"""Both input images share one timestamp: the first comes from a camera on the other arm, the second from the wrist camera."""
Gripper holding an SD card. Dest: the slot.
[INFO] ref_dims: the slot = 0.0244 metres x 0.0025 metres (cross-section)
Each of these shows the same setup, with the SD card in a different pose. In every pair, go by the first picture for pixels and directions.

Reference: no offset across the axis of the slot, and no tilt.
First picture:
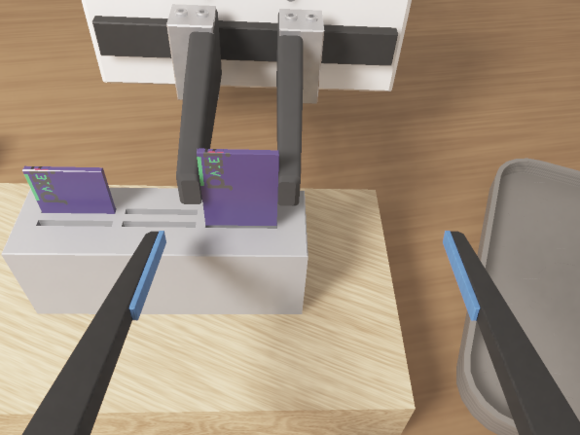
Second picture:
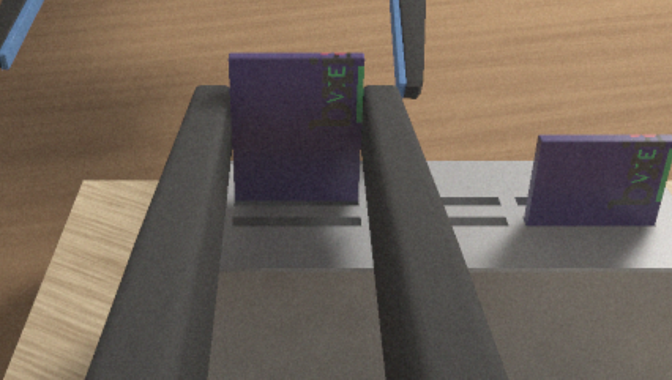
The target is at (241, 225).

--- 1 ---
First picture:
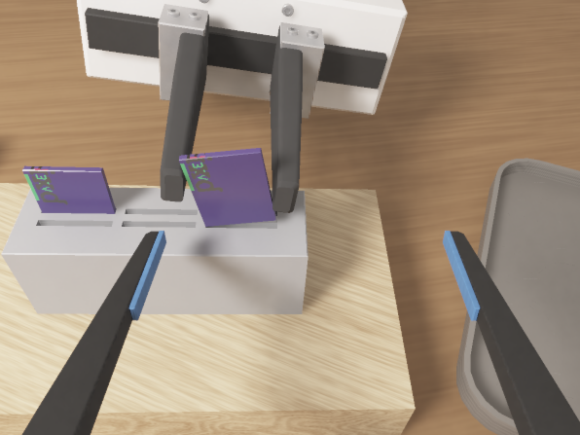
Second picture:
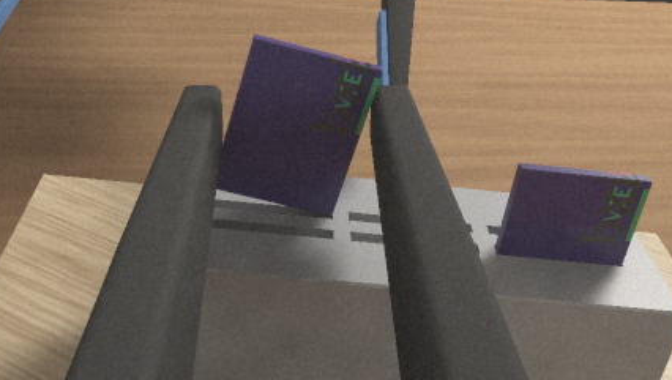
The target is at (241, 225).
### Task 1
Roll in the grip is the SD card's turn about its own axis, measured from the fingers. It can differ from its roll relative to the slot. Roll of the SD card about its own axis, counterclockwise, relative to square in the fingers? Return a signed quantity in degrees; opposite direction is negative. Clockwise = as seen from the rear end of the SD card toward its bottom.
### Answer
1

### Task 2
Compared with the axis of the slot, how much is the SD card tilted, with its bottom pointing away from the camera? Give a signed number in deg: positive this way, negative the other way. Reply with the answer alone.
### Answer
3

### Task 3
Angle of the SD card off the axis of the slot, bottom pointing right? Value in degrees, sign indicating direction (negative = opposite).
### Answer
9

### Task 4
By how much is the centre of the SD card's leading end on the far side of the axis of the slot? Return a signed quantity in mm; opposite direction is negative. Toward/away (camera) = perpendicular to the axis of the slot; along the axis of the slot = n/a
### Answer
-0.1

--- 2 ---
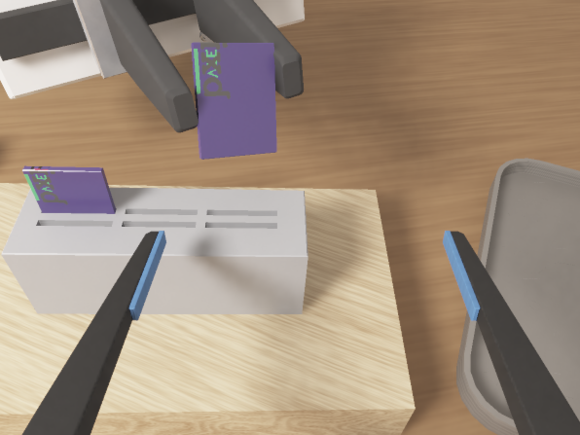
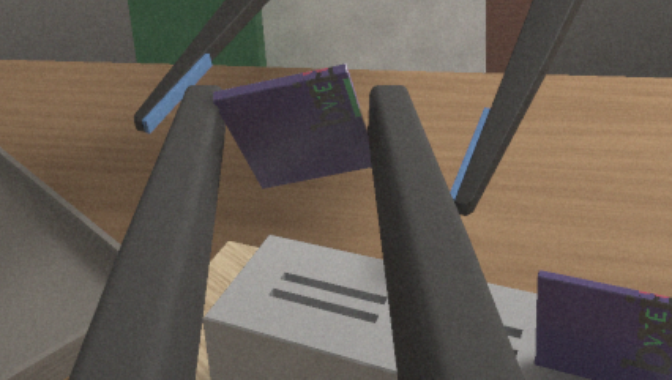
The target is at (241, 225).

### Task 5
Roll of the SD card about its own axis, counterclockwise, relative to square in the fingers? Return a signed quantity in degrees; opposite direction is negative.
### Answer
5

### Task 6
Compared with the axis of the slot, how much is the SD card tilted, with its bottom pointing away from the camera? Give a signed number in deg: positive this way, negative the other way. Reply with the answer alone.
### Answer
-31

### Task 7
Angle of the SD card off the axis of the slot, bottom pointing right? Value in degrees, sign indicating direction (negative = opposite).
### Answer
0

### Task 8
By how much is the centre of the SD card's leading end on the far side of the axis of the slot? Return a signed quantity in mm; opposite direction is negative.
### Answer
2.2

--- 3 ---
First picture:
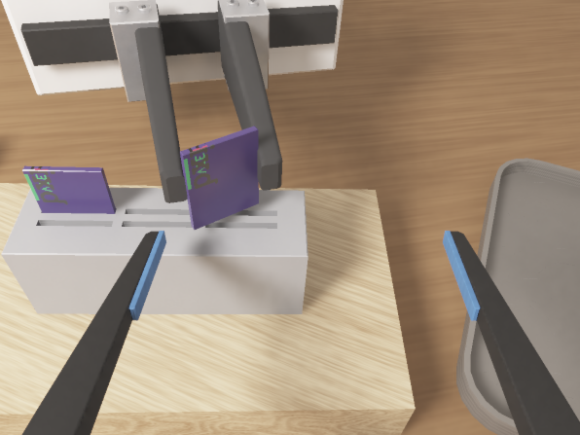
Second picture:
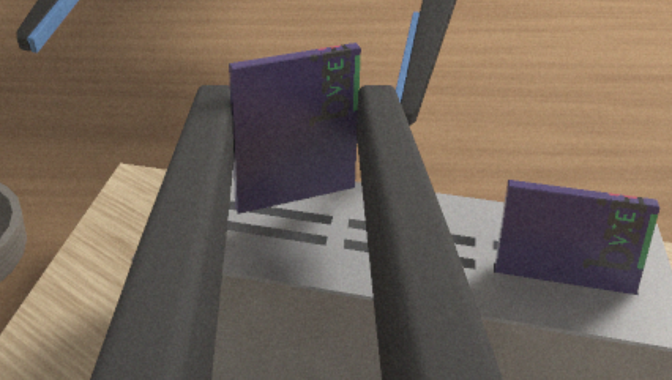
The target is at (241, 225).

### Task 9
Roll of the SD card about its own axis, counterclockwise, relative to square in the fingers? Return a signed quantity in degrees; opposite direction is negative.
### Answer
19

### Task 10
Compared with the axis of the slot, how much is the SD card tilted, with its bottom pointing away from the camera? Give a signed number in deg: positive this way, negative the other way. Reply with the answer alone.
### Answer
0

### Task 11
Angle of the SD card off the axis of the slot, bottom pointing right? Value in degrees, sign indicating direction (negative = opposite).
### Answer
0

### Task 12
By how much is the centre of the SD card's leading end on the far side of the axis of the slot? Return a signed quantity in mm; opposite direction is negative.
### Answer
0.9
